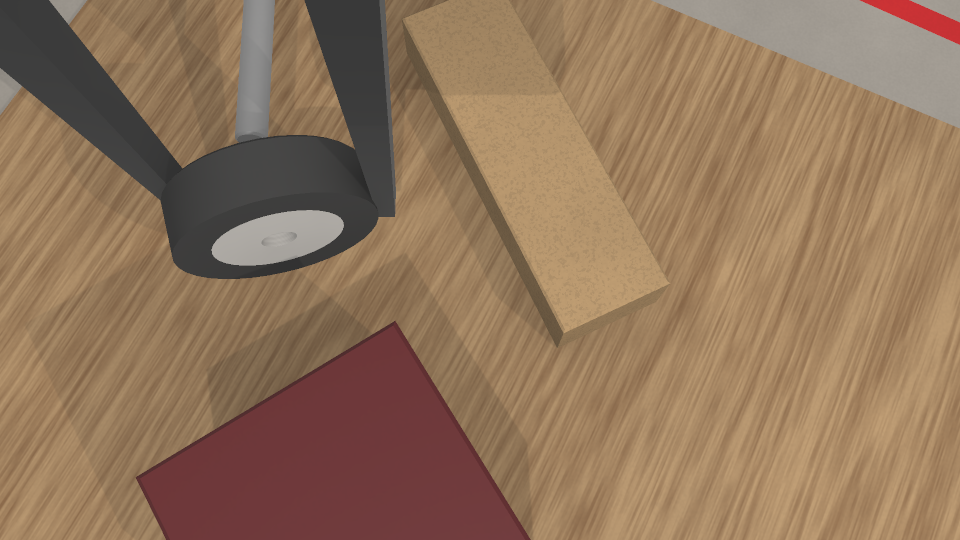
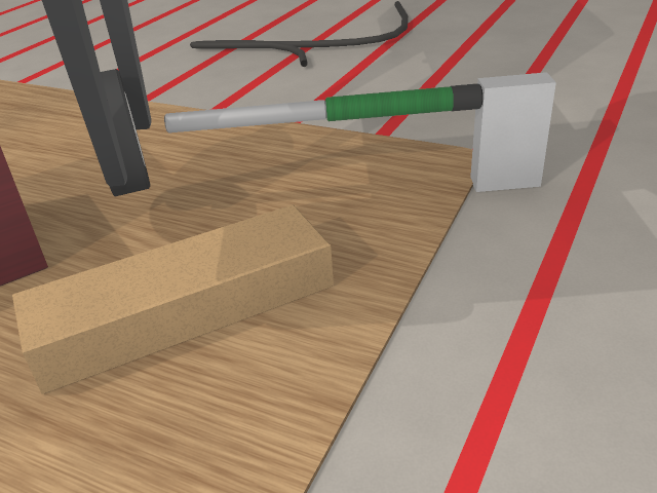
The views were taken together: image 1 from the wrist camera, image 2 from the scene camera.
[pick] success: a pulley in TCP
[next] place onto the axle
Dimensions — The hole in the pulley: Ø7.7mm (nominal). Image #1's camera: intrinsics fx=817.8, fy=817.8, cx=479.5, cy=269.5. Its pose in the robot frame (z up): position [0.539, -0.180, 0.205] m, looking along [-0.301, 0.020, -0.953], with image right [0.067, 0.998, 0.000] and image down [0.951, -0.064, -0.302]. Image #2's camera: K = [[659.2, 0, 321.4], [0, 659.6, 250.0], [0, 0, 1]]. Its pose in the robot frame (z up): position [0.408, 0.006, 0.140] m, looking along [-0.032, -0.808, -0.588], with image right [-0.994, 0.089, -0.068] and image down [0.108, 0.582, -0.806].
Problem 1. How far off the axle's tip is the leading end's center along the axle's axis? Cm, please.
1.10 cm
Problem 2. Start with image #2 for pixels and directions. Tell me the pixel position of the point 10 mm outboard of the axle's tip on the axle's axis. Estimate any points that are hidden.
(139, 125)
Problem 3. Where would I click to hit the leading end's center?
(135, 129)
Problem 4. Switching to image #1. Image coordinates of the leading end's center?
(265, 184)
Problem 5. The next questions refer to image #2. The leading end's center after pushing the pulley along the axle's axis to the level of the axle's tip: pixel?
(164, 127)
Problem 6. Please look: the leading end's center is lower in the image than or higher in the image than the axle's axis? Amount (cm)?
0.13 cm lower
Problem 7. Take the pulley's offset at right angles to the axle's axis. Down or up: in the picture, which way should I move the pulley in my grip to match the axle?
up
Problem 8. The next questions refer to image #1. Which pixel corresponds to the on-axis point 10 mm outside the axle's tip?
(248, 181)
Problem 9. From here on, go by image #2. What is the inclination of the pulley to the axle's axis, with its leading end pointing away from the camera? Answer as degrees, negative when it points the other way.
13
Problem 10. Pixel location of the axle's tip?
(166, 123)
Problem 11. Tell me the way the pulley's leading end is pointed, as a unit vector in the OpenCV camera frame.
[0.95, -0.25, 0.20]
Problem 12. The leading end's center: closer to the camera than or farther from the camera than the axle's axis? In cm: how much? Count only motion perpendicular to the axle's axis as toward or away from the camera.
0.36 cm closer
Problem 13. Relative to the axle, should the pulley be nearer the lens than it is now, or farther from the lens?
Farther
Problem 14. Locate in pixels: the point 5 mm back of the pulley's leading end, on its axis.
(121, 132)
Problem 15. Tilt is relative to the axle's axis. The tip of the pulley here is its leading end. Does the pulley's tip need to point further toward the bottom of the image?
Yes
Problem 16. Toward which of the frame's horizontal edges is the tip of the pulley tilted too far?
Toward the top edge
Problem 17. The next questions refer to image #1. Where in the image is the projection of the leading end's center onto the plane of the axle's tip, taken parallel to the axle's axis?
(267, 139)
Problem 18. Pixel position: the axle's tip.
(251, 140)
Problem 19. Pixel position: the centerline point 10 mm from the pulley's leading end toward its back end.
(275, 225)
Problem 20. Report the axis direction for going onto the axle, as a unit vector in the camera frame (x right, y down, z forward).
[-0.03, -0.95, 0.30]
